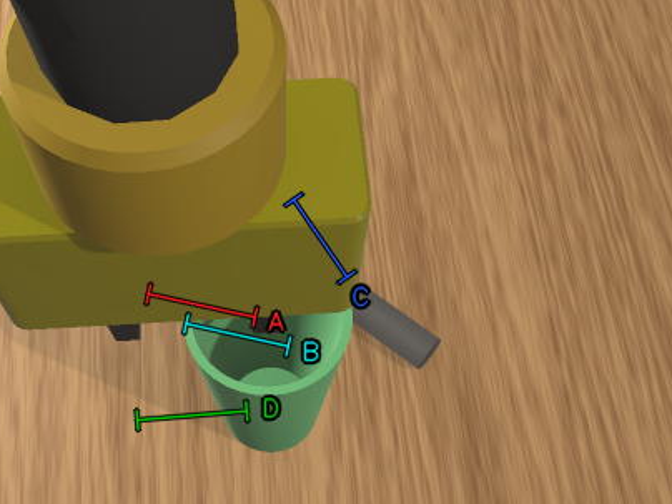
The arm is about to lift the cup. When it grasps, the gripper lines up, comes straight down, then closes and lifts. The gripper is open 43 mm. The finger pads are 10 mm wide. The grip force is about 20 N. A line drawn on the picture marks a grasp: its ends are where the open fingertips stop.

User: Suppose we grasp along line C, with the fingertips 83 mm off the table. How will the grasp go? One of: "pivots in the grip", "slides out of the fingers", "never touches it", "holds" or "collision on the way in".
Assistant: never touches it
